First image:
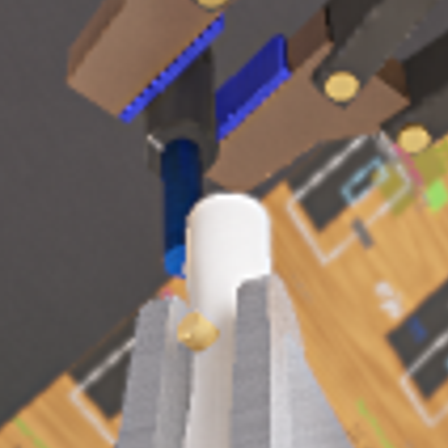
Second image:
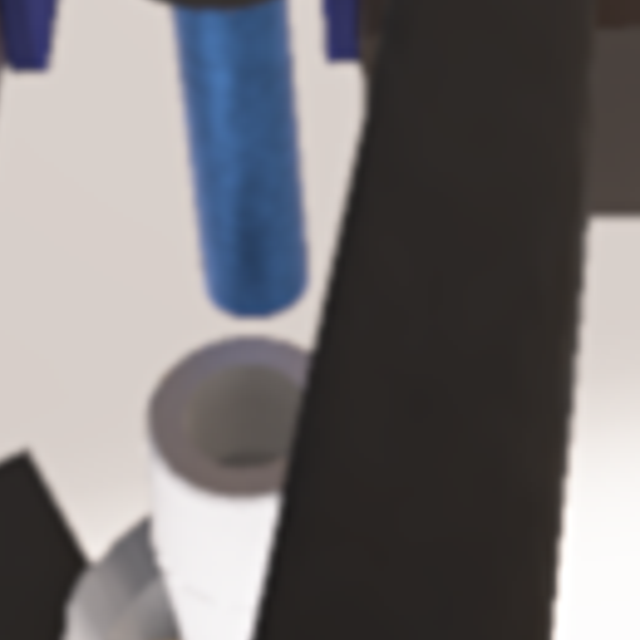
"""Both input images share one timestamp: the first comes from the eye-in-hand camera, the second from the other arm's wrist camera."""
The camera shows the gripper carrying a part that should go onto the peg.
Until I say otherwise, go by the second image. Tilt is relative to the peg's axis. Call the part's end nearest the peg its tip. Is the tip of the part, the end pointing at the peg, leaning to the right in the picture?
Yes
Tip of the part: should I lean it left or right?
Left.
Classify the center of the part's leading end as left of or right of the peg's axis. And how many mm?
Left, 1.2 mm
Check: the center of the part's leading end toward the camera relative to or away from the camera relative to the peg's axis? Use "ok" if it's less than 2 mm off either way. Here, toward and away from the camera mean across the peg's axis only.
Toward
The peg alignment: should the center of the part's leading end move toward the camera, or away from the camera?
Away
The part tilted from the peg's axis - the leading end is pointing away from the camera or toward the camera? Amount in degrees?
Toward, 3°
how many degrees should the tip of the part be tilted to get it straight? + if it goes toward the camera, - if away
-3°
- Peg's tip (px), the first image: [186, 262]
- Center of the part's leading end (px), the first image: [227, 223]
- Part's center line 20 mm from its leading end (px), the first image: [226, 336]
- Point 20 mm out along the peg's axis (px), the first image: [191, 373]
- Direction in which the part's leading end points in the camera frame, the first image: [-0.02, -0.59, 0.81]
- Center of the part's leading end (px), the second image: [246, 415]
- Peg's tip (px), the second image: [256, 277]
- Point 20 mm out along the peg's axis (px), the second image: [280, 514]
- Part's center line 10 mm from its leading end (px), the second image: [252, 530]
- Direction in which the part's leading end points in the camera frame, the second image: [0.02, -0.79, -0.61]
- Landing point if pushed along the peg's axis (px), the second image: [246, 409]
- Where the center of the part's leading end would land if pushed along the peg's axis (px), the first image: [227, 221]
